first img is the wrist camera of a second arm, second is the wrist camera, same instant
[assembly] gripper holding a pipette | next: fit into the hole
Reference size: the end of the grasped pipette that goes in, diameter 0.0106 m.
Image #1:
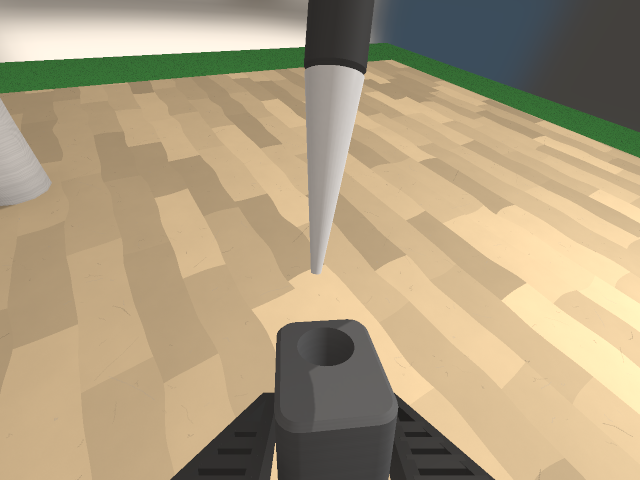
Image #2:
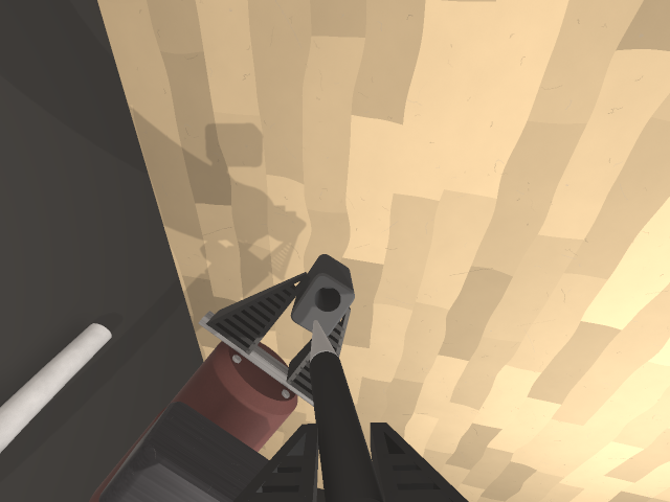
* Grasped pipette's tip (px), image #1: (316, 272)
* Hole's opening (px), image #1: (325, 345)
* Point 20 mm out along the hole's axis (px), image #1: (327, 271)
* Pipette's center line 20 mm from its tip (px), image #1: (325, 172)
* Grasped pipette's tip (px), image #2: (315, 322)
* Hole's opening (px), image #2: (327, 299)
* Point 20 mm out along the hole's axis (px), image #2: (327, 315)
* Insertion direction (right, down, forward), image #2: [-0.01, -0.22, 0.98]
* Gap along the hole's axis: 22.2 mm
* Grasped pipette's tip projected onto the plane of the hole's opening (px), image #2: (317, 303)
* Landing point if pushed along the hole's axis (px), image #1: (315, 359)
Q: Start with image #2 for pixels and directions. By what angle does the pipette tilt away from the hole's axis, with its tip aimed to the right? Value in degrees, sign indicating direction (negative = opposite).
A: -8
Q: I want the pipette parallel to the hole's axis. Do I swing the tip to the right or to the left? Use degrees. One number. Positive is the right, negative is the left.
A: 8
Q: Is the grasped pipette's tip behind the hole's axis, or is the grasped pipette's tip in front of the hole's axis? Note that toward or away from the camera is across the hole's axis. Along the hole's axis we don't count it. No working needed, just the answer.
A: Behind
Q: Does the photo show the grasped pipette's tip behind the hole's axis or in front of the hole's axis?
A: Behind
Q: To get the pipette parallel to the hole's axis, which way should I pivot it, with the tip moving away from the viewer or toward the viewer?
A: Toward
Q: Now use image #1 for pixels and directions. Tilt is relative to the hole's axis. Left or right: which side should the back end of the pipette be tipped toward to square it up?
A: Left
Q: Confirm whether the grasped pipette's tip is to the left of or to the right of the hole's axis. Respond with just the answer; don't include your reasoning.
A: Left
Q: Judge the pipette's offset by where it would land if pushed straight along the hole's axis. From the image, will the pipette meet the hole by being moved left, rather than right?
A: No
